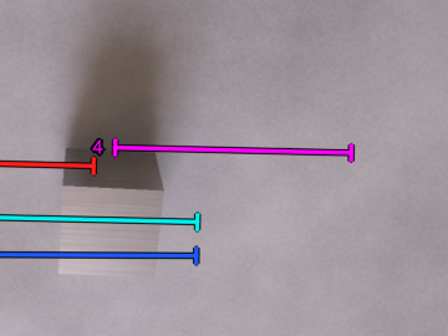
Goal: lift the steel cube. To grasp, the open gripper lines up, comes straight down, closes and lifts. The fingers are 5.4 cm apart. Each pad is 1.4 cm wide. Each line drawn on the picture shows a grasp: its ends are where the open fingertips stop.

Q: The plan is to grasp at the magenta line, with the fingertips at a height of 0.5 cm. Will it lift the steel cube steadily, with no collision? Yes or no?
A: No
